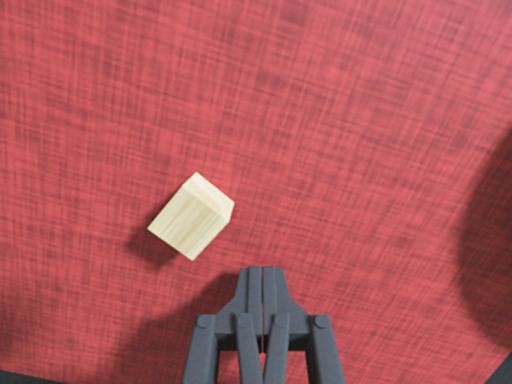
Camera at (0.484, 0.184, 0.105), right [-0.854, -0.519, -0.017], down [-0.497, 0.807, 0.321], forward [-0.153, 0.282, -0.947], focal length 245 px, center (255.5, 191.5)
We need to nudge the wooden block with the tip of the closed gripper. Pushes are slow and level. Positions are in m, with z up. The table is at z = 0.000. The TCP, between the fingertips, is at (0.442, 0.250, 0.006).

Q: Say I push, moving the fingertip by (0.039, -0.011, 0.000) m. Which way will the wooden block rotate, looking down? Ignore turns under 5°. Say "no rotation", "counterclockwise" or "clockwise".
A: clockwise
